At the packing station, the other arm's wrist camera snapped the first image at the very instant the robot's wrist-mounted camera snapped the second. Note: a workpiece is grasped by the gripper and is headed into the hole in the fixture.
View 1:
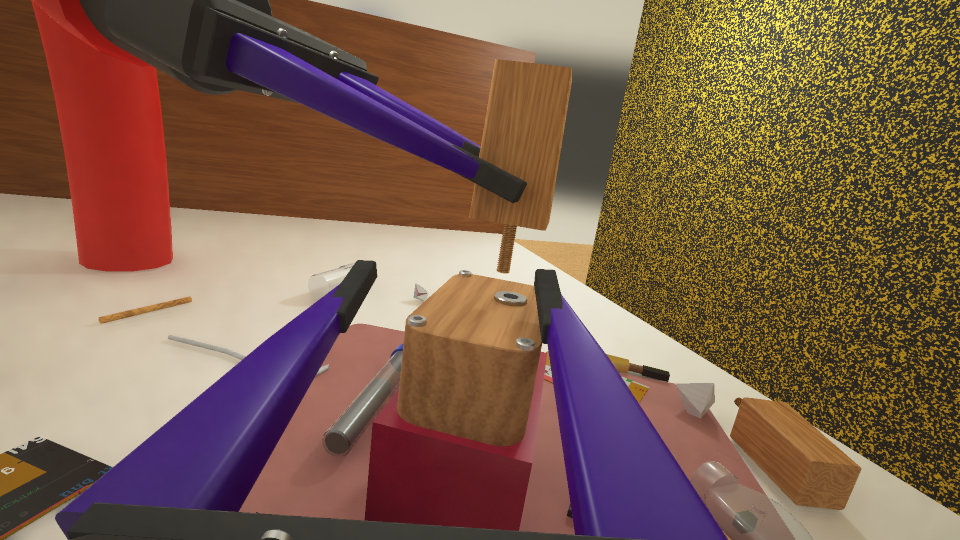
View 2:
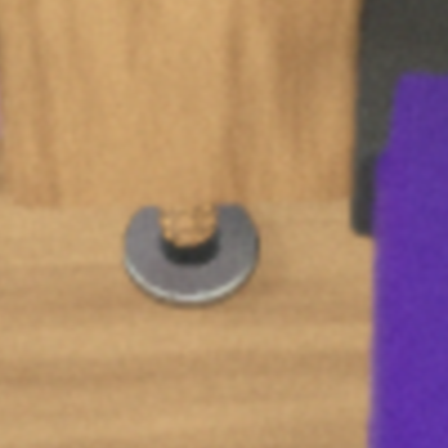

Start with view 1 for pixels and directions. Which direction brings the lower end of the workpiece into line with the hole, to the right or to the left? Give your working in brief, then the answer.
Tip at (502, 271), hole at (510, 296)
Gap along the axis ≈ 10.3 mm
Pushed straight in, it lands at (499, 293)
Its miss has a component of 11.8 px to the left
Scale that way ≈ 2.28 px/mm
Offset = 11.8 / 2.28 = 5.2 mm
Final answer: right

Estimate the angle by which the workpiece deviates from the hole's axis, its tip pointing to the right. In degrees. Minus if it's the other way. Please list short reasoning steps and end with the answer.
Tip at (502, 271)
50 mm back along its center line: (522, 153)
If it were straight, that would be at (521, 153)
The difference has a component of 0.8 px to the right
At about 2.48 px/mm, that's 0.8 / 2.48 = 0.3 mm
Its rear end leans asin(0.3 / 50) = 0° that way
Final answer: 0

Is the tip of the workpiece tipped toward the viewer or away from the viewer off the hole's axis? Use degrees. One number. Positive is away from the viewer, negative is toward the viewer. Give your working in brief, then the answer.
If it were straight, the workpiece would be seen about 75° from end-on
It's seen about 75° from end-on
Its rear end leans 75 - 75 = 0°
Final answer: 0

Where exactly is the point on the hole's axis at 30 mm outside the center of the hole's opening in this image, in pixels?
(521, 229)

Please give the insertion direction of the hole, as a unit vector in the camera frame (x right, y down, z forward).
[-0.14, 0.96, 0.26]

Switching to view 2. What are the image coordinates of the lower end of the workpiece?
(188, 222)

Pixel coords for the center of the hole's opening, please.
(190, 240)

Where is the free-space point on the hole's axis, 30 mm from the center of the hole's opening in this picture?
(183, 53)

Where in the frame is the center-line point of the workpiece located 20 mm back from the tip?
(183, 92)

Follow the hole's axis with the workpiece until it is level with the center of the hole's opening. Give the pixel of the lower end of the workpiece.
(190, 281)
